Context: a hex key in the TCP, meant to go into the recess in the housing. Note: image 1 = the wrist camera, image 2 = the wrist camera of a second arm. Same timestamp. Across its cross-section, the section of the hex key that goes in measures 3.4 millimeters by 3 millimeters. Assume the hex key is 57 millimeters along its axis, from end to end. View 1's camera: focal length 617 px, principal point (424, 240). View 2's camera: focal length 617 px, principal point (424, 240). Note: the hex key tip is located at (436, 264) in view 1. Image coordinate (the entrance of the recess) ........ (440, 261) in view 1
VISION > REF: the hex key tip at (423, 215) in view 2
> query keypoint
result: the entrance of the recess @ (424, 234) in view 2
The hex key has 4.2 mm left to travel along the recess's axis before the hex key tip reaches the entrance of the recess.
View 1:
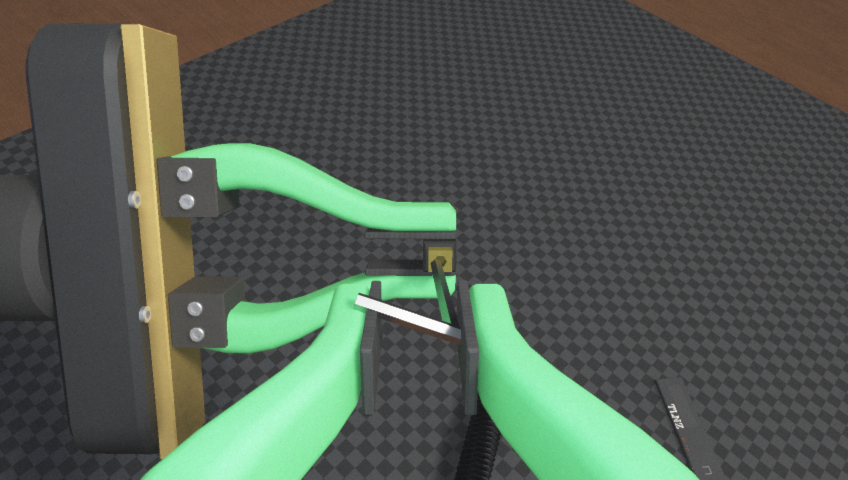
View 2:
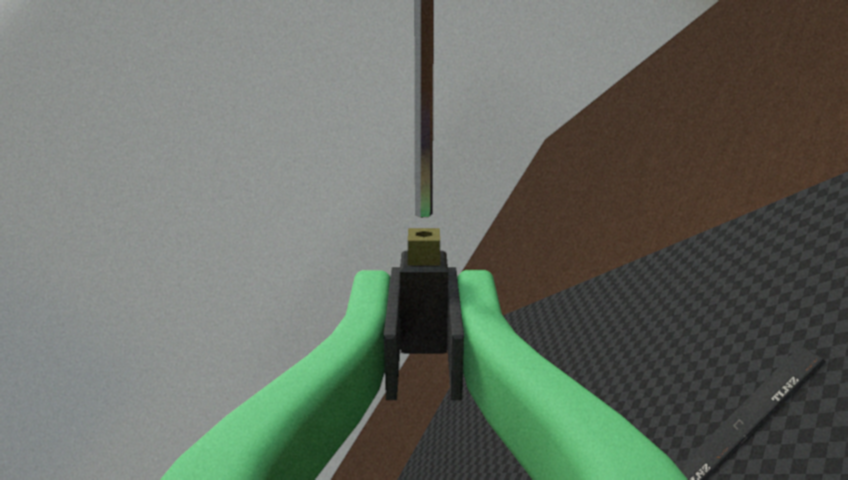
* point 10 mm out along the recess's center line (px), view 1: (441, 270)
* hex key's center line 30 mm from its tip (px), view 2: (424, 48)
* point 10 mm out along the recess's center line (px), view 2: (424, 183)
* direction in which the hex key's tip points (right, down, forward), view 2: [0.00, 0.95, 0.32]
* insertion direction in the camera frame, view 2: [0.00, 0.94, 0.35]
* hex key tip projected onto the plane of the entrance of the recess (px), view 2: (423, 236)
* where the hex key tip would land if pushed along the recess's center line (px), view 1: (435, 261)
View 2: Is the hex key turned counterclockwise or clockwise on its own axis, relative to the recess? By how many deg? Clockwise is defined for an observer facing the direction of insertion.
clockwise, 20°
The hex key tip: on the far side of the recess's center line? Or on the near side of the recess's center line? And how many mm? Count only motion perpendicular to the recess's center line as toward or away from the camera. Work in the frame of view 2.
near side, 1.3 mm
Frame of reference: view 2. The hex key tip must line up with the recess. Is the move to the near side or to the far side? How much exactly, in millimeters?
far side, 1.3 mm
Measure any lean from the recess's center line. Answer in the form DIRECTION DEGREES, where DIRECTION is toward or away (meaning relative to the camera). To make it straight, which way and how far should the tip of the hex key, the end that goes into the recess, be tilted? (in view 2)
away 2
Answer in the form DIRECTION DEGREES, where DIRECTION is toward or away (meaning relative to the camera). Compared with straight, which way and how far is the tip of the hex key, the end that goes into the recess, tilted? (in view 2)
toward 2
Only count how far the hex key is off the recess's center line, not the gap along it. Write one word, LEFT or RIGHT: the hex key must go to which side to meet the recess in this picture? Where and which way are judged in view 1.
RIGHT
